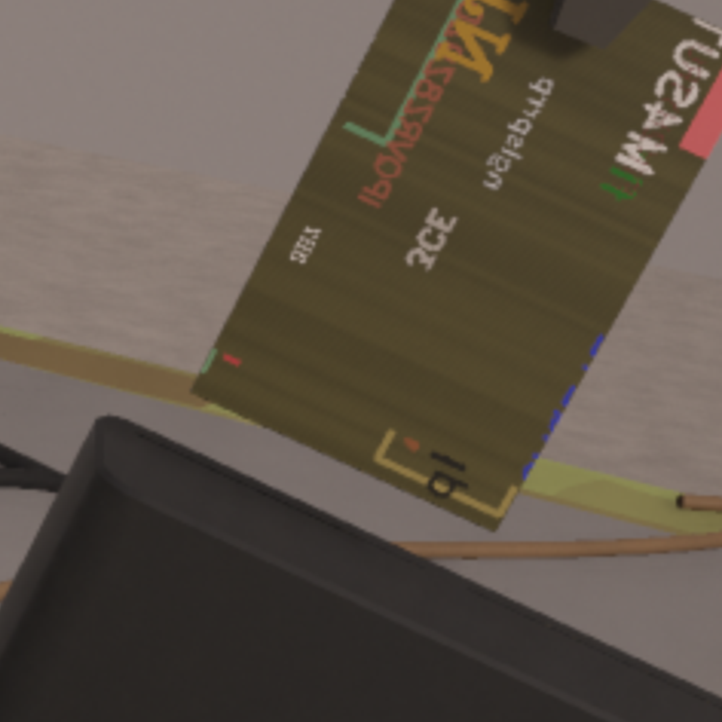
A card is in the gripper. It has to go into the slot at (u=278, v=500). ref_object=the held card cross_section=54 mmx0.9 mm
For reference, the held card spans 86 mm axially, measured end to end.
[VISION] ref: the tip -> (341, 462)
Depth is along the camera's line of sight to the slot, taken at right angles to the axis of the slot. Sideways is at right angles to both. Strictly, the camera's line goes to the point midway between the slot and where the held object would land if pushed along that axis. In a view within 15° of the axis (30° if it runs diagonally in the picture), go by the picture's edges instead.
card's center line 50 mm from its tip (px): (491, 186)
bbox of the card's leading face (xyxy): [197, 395, 487, 530]
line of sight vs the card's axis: 78.7°
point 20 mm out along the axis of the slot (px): (333, 398)
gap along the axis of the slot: 0.0156 m
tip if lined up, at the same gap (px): (320, 421)
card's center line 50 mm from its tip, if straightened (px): (491, 186)
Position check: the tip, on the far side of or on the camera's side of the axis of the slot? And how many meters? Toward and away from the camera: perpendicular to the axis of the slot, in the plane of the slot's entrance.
Unclear from this view: somewhere between 0.0260 m to the camera's side and 0.0150 m to the camera's side. I'd look again from closer, or from another side.
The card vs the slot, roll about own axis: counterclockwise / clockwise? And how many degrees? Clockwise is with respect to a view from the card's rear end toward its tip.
counterclockwise, 1.5°
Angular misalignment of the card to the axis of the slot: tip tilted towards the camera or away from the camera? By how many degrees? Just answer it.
towards, 0.2°
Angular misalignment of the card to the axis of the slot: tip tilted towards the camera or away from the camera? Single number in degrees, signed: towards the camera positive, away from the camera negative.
0.2
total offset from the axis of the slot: 0.0238 m
